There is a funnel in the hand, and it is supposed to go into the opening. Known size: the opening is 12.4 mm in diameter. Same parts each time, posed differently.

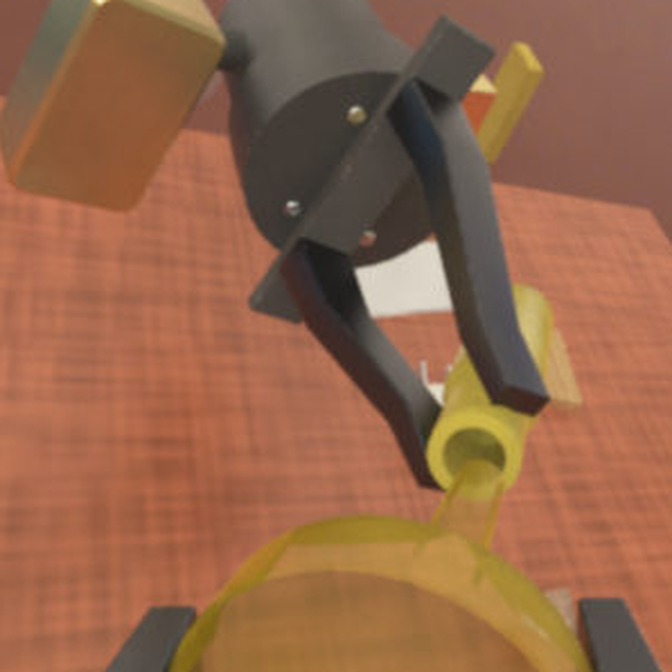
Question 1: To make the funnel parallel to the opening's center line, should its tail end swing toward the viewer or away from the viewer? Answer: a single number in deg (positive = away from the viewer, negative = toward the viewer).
-1

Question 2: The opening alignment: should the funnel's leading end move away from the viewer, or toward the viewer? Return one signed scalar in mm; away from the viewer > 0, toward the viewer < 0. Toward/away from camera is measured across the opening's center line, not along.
-1.0

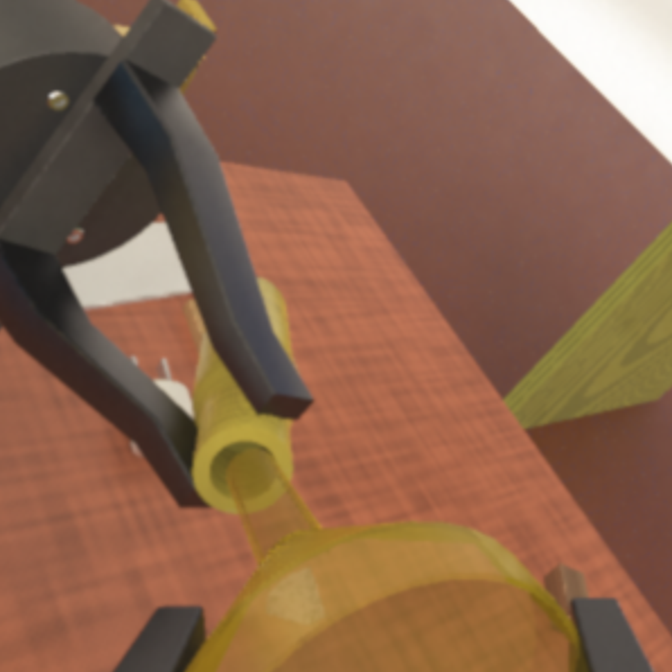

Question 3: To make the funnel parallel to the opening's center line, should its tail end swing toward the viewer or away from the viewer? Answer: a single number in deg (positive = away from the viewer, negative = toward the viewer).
-1

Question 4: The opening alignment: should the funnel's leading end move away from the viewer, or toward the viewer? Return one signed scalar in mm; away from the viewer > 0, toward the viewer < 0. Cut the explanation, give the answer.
3.9

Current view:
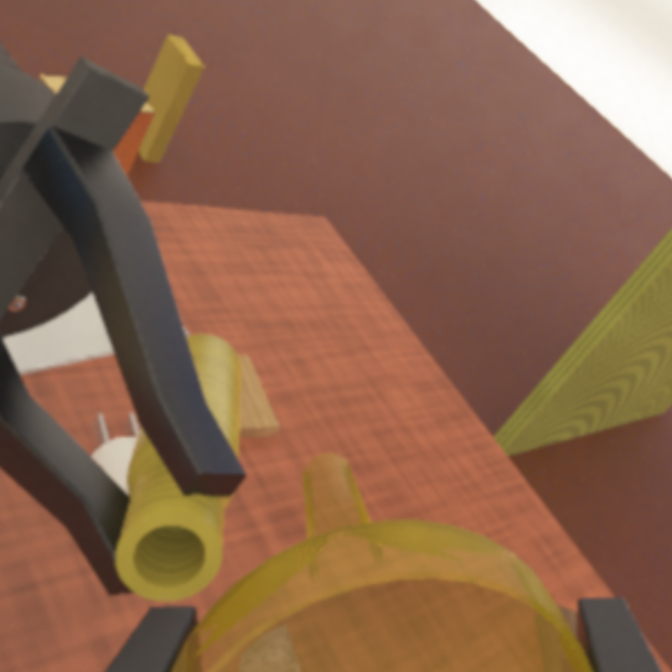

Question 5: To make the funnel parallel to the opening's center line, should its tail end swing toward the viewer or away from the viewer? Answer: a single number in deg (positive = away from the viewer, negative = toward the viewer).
-1

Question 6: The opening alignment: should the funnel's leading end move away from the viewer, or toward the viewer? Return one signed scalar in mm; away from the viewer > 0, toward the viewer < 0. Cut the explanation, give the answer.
14.4
